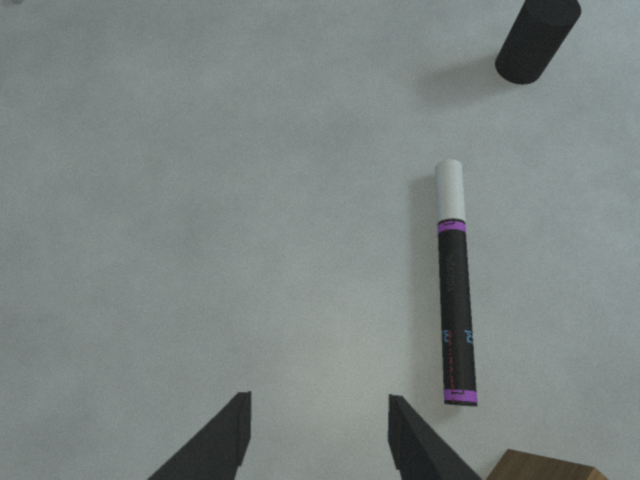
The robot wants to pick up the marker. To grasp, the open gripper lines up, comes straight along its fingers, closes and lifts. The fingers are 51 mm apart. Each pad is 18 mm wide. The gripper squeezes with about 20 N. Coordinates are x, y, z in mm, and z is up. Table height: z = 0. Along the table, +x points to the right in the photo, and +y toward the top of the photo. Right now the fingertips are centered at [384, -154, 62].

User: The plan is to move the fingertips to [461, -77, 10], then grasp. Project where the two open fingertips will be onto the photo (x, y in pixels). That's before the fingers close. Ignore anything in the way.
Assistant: [410, 263] and [501, 265]

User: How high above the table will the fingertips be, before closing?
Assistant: 10 mm

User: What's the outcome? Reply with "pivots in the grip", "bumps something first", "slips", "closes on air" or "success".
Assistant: success

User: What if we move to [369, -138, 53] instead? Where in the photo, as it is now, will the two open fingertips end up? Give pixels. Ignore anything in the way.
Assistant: [222, 369] and [346, 372]

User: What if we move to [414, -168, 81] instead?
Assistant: [333, 462] and [494, 465]

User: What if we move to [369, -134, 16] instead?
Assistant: [238, 367] and [340, 369]

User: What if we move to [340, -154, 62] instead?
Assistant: [133, 414] and [270, 417]
